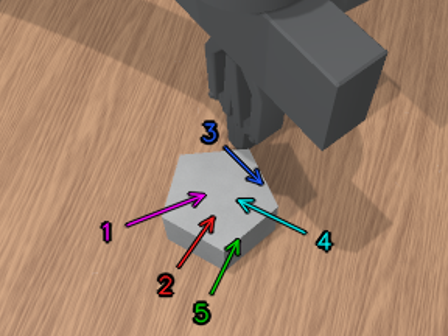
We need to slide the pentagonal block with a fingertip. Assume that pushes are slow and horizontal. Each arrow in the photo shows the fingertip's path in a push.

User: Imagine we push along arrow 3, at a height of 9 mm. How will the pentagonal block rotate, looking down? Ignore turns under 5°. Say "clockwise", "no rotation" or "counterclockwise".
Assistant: clockwise
